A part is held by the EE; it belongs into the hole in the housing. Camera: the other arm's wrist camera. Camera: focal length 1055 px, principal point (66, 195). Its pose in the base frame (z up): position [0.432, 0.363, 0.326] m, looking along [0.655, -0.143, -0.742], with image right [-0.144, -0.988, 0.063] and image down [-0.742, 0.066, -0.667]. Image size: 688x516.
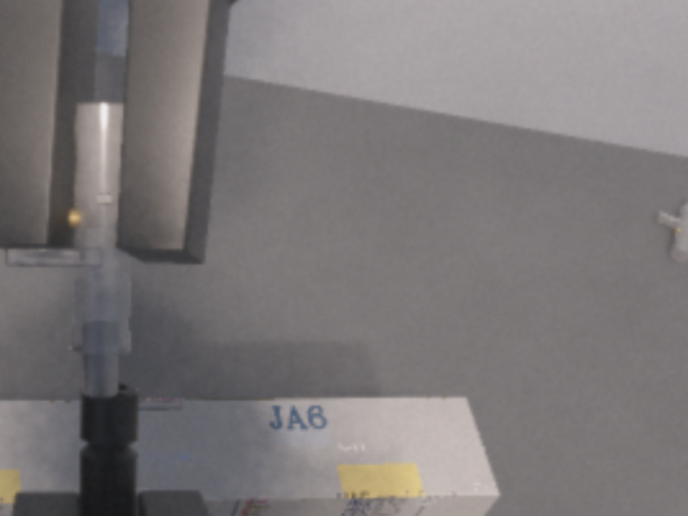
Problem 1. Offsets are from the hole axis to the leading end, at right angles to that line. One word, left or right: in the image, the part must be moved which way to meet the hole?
right
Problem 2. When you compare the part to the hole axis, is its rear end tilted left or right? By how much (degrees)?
0°
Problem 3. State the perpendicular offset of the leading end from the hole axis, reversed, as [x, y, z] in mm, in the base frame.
[2.3, -1.9, -2.5]
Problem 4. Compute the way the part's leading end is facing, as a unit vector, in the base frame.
[-0.71, 0.08, -0.70]
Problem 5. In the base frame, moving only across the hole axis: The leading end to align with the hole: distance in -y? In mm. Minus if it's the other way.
+1.9
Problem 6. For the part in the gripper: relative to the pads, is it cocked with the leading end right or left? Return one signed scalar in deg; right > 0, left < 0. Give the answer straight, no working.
0
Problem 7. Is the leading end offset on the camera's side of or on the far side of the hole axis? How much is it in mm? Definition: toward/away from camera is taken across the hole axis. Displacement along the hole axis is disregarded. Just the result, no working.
camera's side, 3.7 mm
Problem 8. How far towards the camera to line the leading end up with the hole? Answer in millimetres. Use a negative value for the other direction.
-3.7
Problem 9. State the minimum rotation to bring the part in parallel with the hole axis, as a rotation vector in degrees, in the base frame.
[0, 0, 0]
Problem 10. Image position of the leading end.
(99, 392)
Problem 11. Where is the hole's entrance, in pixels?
(109, 387)
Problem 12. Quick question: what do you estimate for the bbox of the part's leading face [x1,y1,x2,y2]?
[81, 388, 117, 397]
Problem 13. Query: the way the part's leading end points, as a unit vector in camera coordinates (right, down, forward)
[-0.02, 1.00, 0.04]
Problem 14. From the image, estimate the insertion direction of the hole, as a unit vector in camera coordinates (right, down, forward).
[-0.02, 1.00, 0.04]
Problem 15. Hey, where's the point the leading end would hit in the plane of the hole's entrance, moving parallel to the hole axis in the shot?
(99, 394)
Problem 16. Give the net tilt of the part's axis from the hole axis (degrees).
0°
